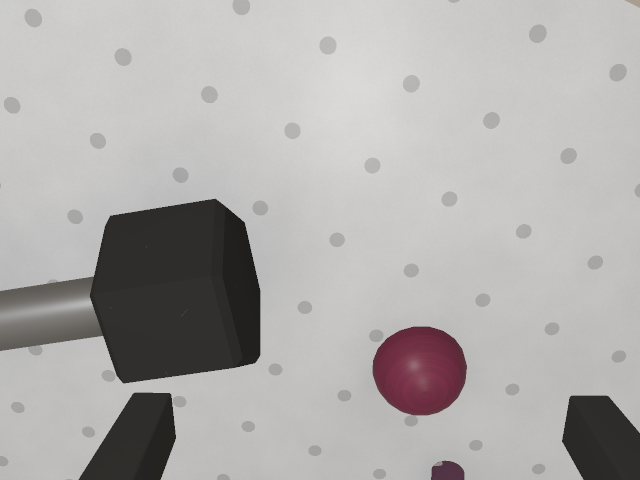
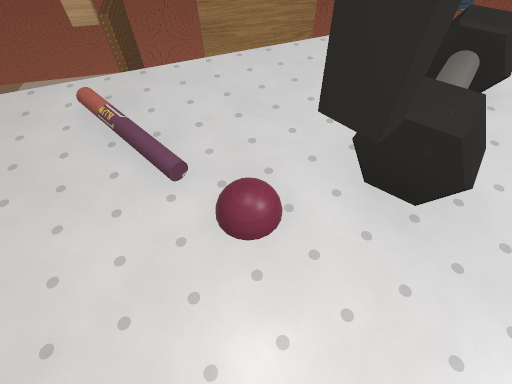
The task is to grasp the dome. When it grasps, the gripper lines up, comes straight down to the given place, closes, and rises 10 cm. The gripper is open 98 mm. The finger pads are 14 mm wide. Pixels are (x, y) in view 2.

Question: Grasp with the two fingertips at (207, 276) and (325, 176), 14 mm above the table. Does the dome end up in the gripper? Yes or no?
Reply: No
